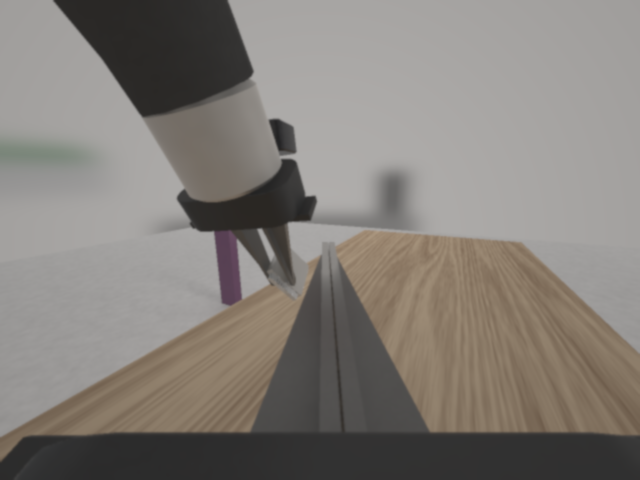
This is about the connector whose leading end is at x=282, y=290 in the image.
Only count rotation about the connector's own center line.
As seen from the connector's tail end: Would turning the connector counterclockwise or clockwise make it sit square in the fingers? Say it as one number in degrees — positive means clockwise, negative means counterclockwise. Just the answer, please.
-26.2
